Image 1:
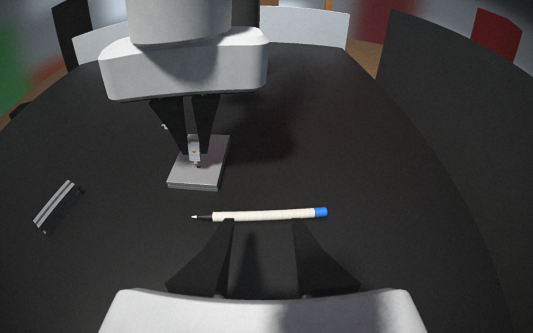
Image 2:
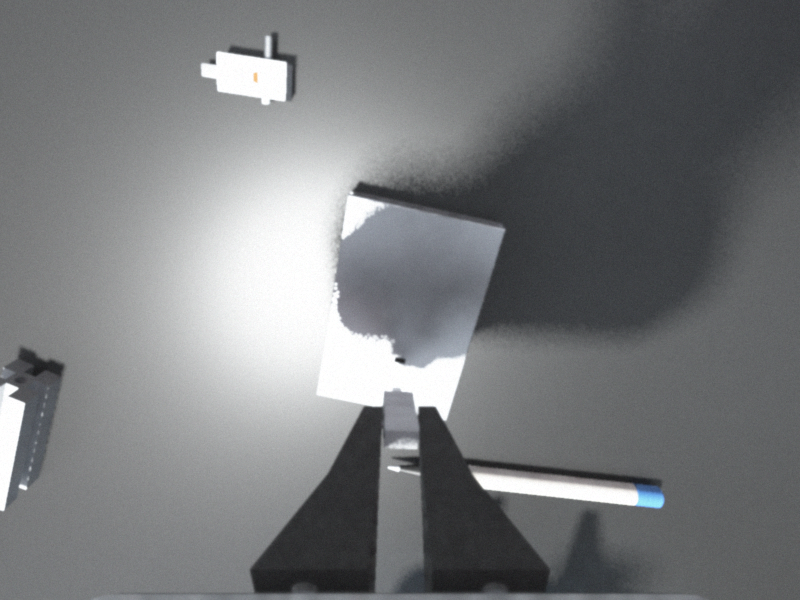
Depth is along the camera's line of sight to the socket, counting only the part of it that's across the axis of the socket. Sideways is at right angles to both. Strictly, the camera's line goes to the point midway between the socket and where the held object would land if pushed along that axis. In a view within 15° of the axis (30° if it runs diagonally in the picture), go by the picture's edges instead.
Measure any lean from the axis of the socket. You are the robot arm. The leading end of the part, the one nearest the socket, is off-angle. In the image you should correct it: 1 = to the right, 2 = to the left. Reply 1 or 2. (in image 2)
1

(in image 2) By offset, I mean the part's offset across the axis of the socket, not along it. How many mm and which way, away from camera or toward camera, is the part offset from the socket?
5.9 mm away from the camera.
